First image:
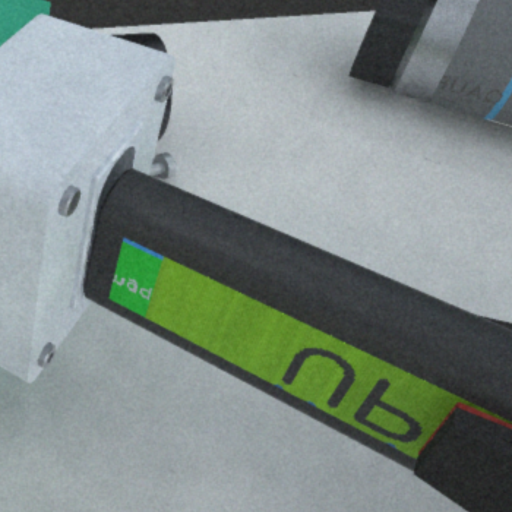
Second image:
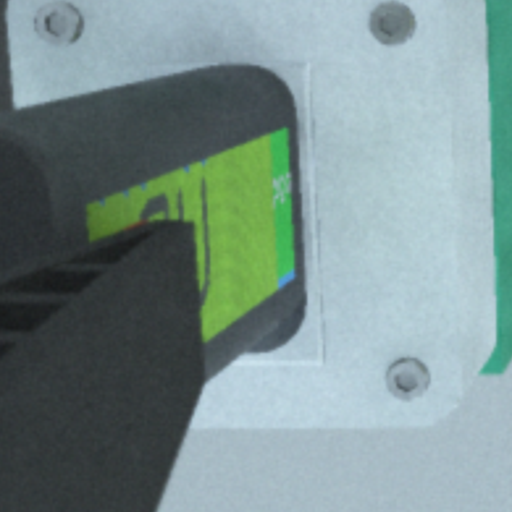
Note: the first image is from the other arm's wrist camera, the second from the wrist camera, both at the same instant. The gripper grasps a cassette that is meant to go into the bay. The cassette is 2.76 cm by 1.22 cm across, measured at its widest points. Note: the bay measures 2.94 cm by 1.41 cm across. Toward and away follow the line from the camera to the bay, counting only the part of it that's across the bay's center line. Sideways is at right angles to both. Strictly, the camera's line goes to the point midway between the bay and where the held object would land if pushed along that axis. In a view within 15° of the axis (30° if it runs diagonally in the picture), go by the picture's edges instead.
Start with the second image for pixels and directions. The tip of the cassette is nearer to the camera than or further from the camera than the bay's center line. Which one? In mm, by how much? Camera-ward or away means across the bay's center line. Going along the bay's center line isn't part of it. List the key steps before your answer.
The second image: tip at [243, 196], bay at [234, 217]
The first image: tip at [105, 234], bay at [108, 220]
Let g be the gap along the axis, d the offset away from the second image's camera, and s the offset downward in the second image
s ≈ -1.5 mm
In the second image it looks -1.8 mm out along the axis: 0.32 g + 0.95 d + 0.01 s = -1.8
In the first image it looks 0.6 mm out along the axis: 0.97 g + 0.07 d - 0.22 s = 0.6
Solving: g = 0.4 mm, d = -2.0 mm
Final answer: 2.0 mm nearer
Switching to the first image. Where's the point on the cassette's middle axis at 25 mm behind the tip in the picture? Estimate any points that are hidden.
[249, 303]
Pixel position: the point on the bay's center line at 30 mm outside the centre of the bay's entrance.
[287, 299]
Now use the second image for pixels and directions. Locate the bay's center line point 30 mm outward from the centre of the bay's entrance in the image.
[135, 271]
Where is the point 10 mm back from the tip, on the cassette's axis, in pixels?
[215, 209]
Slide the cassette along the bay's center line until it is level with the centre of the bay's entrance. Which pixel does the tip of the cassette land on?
[244, 195]
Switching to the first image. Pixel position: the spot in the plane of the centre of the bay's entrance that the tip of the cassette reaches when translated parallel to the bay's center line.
[103, 233]
